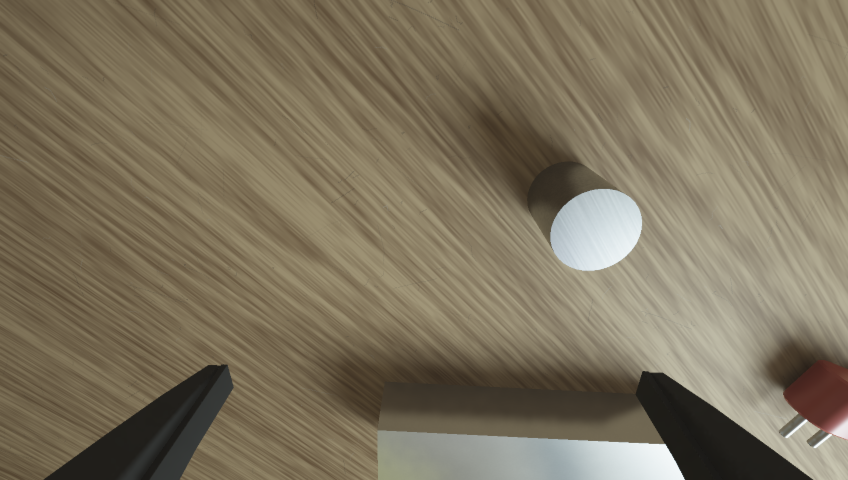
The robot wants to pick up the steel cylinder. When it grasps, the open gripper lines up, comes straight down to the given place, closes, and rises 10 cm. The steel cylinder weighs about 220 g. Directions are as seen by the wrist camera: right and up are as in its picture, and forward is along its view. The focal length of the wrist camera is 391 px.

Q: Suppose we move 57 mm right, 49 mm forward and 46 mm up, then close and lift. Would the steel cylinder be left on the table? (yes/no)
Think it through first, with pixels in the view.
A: Open fingertips: [440, 212] and [717, 214]
Their height above the table: 22 mm
Way in: clear.
The fingers overlap it by 16 mm from their tips.
Width at the pads: 30 mm
Once gripped, the pads press on it head-on.
Weight: about 220 g
Center of mass: [577, 212], 1 mm horizontally from the middle of where it's gripped
The pads can hold that.
Answer: no
